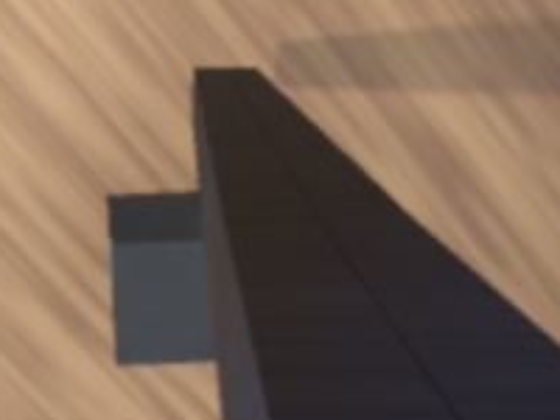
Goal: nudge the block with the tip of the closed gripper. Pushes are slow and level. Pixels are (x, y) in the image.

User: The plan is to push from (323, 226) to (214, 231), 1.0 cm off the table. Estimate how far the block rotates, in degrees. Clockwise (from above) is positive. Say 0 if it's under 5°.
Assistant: -18
